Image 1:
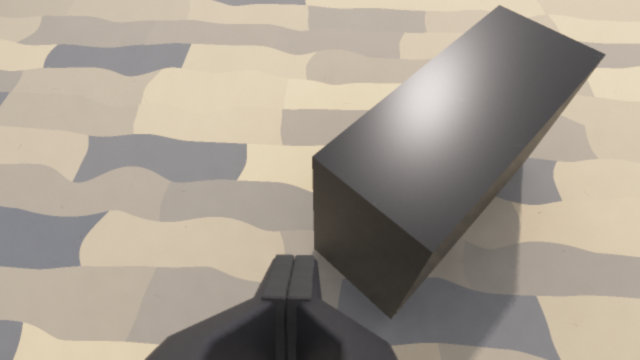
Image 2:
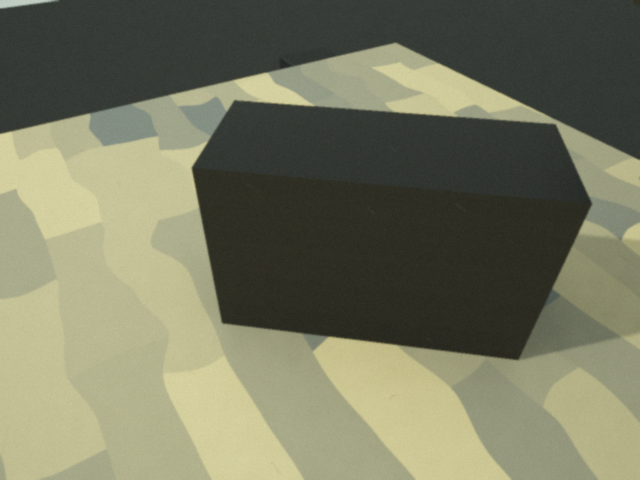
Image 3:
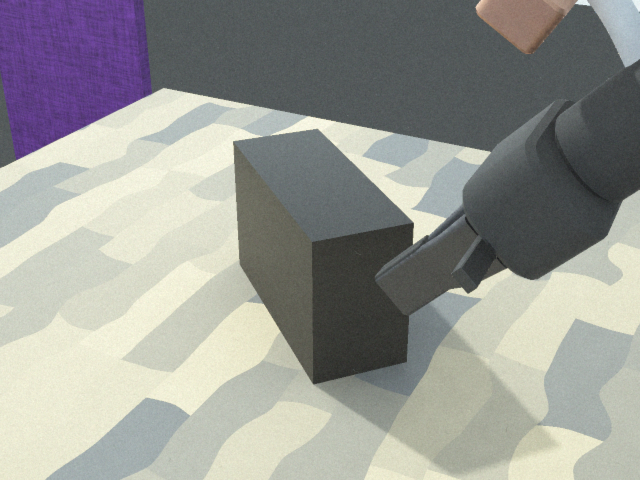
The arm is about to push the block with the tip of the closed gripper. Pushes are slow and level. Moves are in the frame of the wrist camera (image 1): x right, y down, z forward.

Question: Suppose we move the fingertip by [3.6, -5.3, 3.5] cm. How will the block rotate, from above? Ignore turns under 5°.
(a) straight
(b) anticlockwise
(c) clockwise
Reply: c

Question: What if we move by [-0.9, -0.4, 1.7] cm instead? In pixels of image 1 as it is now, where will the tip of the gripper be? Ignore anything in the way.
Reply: [275, 267]

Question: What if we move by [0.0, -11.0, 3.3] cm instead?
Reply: [299, 26]
